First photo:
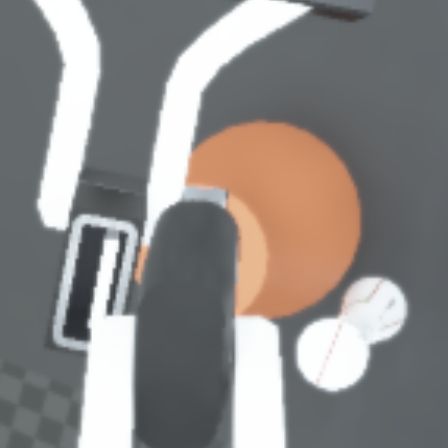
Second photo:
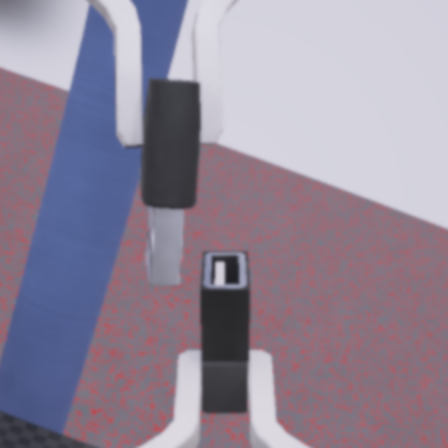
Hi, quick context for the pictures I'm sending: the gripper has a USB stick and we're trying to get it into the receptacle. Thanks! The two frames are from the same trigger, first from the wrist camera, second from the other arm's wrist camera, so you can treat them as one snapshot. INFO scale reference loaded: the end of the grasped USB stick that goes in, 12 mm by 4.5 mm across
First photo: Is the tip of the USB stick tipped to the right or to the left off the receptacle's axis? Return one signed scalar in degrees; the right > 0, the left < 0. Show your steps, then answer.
Tip at (202, 243)
20 mm back along its center line: (187, 322)
If it were straight, that would be at (209, 295)
The difference has a component of 22.0 px to the left
At about 11.51 px/mm, that's 22.0 / 11.51 = 1.9 mm
Its rear end leans asin(1.9 / 20) = 5° that way, so its tip points to the right
Answer: 5
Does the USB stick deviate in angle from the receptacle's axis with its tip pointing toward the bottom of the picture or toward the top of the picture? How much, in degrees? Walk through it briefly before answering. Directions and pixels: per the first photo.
Tip at (202, 243)
20 mm back along its center line: (187, 322)
If it were straight, that would be at (209, 295)
The difference has a component of 28.1 px toward the bottom of the picture
At about 11.11 px/mm, that's 28.1 / 11.11 = 2.5 mm
Its rear end leans asin(2.5 / 20) = 7° that way, so its tip points toward the top of the picture
Answer: 7° up
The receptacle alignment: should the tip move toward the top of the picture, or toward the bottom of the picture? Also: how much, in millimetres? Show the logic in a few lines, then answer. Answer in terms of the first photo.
Tip at (202, 243), receptacle at (94, 285)
Gap along the axis ≈ 2.1 mm
Pushed straight in, it lands at (201, 239)
Its miss has a component of 46.2 px toward the top of the picture
Scale that way ≈ 9.58 px/mm
Offset = 46.2 / 9.58 = 4.8 mm
Answer: 4.8 mm down
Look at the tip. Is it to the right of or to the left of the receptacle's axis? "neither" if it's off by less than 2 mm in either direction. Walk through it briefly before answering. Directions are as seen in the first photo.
Tip at (202, 243), receptacle at (94, 285)
Gap along the axis ≈ 2.1 mm
Pushed straight in, it lands at (201, 239)
Its miss has a component of 107.2 px to the right
Scale that way ≈ 9.84 px/mm
Offset = 107.2 / 9.84 = 10.9 mm
Answer: right
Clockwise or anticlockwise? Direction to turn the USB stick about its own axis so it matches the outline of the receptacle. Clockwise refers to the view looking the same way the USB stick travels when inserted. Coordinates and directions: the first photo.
clockwise
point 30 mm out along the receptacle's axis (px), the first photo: (79, 376)
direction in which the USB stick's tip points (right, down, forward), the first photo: [0.11, -0.19, 0.98]
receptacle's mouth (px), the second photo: (225, 269)
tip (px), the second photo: (162, 274)
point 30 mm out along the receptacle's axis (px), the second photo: (225, 87)
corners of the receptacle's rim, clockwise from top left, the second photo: (211, 254), (239, 254), (240, 285), (210, 285)
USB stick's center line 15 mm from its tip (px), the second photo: (167, 178)
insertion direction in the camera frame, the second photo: [0.00, 0.94, 0.33]
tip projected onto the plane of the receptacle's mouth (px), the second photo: (162, 286)
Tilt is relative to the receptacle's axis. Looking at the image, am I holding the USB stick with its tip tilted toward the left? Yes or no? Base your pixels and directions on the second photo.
Yes
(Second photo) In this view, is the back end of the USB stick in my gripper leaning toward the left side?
No
